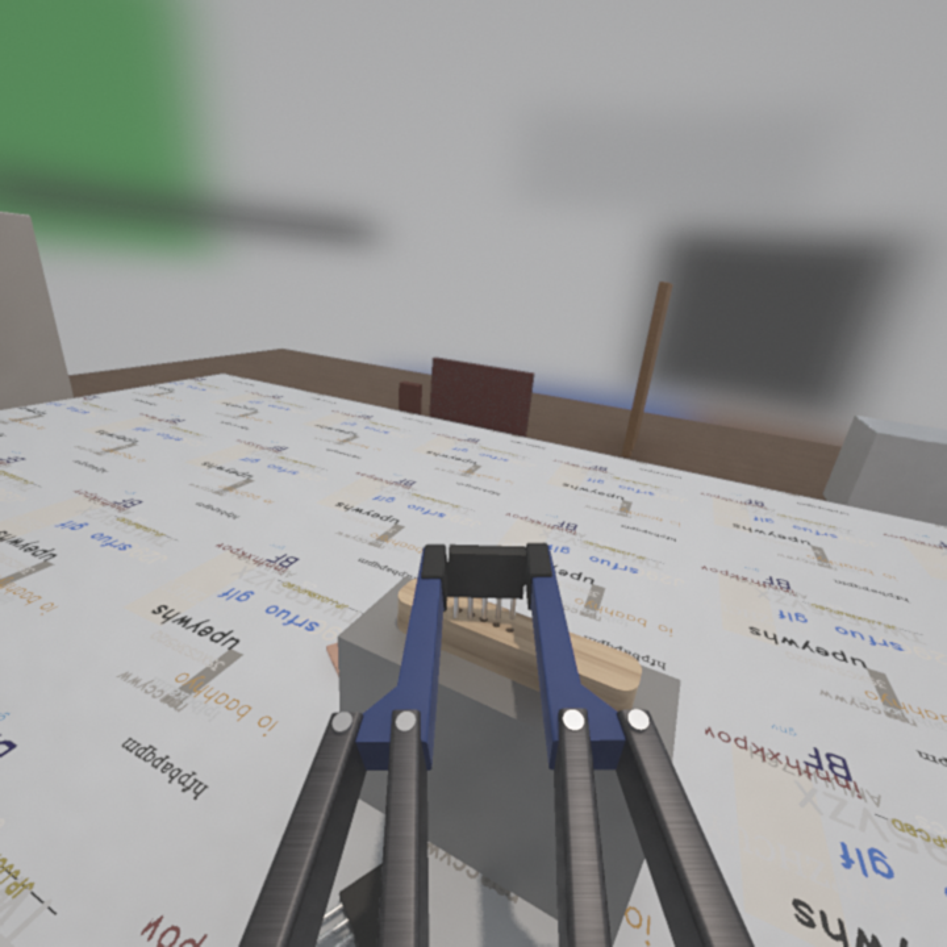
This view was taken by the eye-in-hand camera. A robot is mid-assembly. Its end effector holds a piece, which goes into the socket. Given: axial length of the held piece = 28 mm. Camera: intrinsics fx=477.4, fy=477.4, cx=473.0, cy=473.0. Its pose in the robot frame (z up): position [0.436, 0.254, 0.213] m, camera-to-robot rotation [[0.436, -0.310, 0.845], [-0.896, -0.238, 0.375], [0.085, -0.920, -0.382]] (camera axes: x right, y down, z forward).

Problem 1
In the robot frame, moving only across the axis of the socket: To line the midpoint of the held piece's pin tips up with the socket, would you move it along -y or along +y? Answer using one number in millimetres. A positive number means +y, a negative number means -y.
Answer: 0.0

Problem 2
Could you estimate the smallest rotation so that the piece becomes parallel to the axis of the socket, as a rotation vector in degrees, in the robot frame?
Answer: [4, 0, 0]

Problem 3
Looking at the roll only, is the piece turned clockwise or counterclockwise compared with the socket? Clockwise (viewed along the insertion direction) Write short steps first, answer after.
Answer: Across its bottom, its midline runs from (453, 616) to (514, 618)
Matched to the socket, that would run from (456, 608) to (512, 626)
So it's rolled about 26° counterclockwise
Answer: counterclockwise

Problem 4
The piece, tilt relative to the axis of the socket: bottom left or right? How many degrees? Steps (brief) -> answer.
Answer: Bottom at (484, 617)
20 mm back along its center line: (486, 569)
If it were straight, that would be at (489, 570)
The difference has a component of 3.2 px left
At about 2.9 px/mm, that's 3.2 / 2.9 = 1.1 mm
Its top leans asin(1.1 / 20) = 3° that way, so its bottom points right
Answer: 3 deg right

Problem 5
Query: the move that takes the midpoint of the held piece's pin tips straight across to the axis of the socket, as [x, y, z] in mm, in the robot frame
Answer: [-0.3, 0.0, 0.0]

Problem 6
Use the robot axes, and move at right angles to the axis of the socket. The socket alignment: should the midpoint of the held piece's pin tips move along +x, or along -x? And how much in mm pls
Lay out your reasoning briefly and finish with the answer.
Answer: Move right ≈ -0.1 mm, along [0.35, -0.94, 0.00]
Move farther from the camera ≈ -0.3 mm, along [0.94, 0.35, 0.00]
x: -0.1 × 0.35 + -0.3 × 0.94 = -0.3 mm
Answer: 0.3 mm -x

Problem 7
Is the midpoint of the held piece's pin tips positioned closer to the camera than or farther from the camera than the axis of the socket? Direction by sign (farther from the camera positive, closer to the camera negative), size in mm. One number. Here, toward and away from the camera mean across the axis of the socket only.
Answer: 0.3

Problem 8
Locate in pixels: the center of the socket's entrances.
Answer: (483, 619)

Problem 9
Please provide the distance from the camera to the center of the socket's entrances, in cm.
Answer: 18.0 cm

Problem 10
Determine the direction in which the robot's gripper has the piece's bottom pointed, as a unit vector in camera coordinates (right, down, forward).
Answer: [-0.03, 0.93, 0.35]

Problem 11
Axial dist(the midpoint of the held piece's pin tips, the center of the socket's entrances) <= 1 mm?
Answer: yes

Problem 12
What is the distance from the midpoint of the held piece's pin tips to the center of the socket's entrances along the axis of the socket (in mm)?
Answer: 0.7

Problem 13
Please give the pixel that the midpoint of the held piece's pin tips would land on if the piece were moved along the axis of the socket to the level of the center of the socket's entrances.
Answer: (483, 619)

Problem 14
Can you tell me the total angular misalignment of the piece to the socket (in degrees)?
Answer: 4
